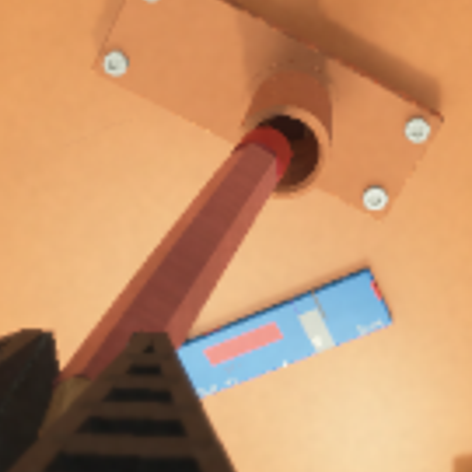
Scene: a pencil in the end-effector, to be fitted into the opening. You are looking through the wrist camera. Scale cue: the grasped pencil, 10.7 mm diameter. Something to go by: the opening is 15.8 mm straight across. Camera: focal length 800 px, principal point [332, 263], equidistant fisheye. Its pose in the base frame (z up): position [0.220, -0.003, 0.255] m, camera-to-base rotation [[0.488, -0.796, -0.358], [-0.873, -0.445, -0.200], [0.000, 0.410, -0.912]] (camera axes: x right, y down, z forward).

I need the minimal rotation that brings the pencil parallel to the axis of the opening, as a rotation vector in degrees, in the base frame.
[6, 8, 0]

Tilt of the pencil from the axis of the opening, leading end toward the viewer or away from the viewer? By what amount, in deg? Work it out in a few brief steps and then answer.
Leading end at [266, 150]
50 mm back along its center line: [185, 266]
If it were straight, that would be at [240, 247]
The difference has a component of 34.1 px away from the viewer
At about 6.22 px/mm, that's 34.1 / 6.22 = 5.5 mm
Its rear end leans asin(5.5 / 50) = 6° that way, so its leading end points toward the viewer
Final answer: toward, 6 deg

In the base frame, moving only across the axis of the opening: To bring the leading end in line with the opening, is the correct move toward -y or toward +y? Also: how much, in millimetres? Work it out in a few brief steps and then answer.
Move to the right ≈ 3.3 mm, along [0.26, -0.97, 0.00]
Move away from the viewer ≈ 1.5 mm, along [-0.97, -0.26, 0.00]
y: 3.3 × -0.97 + 1.5 × -0.26 = -3.6 mm
Final answer: -y, 3.6 mm

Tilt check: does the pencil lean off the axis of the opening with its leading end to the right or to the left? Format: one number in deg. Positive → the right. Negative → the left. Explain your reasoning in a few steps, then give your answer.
Leading end at [266, 150]
50 mm back along its center line: [185, 266]
If it were straight, that would be at [240, 247]
The difference has a component of 49.6 px to the left
At about 6.84 px/mm, that's 49.6 / 6.84 = 7.3 mm
Its rear end leans asin(7.3 / 50) = 8° that way, so its leading end points to the right
Final answer: 8
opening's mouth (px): [282, 153]
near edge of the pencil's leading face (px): [270, 131]
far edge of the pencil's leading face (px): [262, 169]
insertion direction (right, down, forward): [0.00, -0.41, 0.91]
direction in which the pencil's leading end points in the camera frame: [0.17, -0.47, 0.87]

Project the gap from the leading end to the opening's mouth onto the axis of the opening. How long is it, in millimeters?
Hard to tell at this size: probably 4 to 22 mm. A closer look would settle it.
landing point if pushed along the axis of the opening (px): [268, 142]
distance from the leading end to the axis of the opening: 3.6 mm
